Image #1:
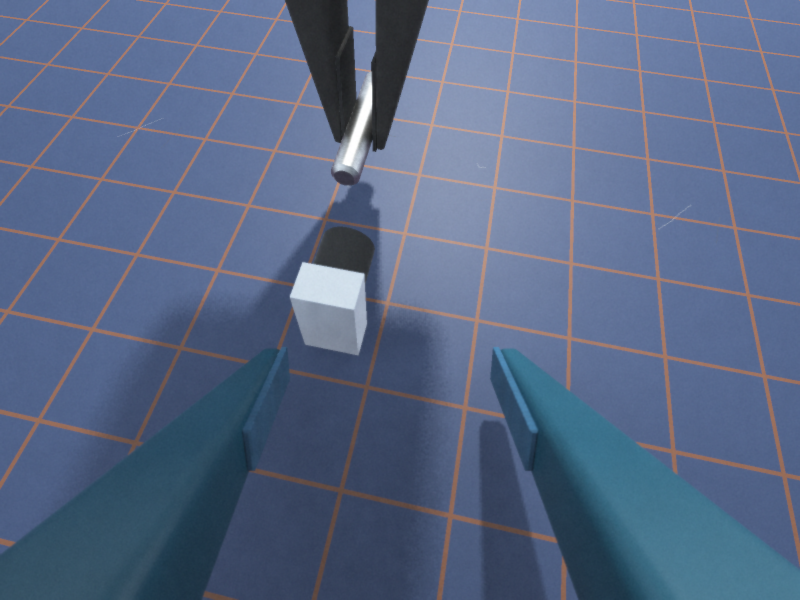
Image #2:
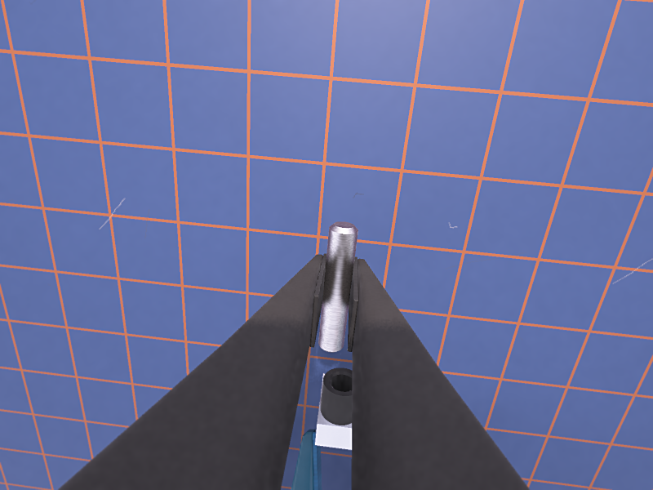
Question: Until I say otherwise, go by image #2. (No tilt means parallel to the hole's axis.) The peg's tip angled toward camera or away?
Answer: away
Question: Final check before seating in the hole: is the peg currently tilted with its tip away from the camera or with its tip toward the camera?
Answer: It is tilted with its tip 2° away from the camera.
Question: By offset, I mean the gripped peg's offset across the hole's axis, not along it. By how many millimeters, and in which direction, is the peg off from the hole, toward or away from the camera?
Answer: 6.2 mm toward the camera
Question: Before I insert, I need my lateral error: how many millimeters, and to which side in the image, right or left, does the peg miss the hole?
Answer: 6.2 mm, left
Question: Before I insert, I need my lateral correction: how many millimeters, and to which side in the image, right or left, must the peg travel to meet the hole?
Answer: 6.2 mm, right
